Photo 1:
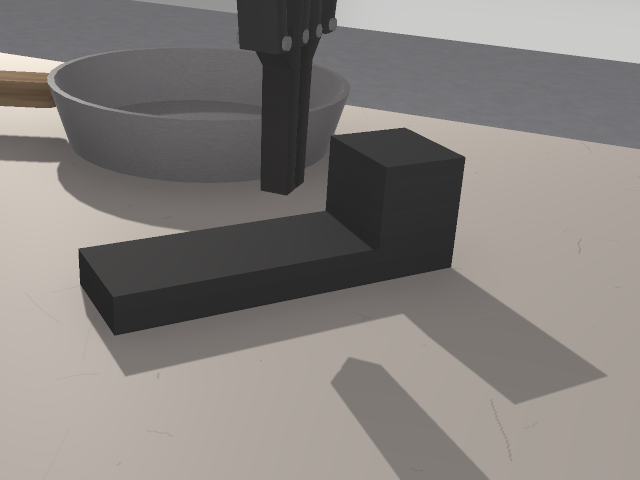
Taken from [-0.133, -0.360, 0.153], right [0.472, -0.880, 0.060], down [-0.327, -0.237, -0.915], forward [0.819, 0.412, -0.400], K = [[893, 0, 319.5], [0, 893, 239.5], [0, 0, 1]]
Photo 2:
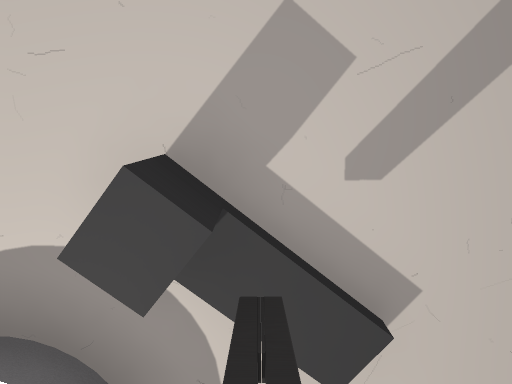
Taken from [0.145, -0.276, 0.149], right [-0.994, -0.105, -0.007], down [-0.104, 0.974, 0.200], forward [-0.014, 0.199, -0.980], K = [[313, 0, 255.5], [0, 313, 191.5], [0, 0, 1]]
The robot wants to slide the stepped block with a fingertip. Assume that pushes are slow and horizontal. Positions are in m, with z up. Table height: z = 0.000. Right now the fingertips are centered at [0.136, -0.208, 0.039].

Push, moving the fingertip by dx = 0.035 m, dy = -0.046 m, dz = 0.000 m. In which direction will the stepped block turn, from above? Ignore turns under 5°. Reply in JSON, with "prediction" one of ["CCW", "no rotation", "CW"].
{"prediction": "CCW"}

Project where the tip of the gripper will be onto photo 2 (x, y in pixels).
[178, 184]

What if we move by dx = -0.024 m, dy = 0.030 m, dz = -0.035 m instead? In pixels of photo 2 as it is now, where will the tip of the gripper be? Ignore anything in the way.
[299, 327]

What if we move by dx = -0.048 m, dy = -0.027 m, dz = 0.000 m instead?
[394, 257]
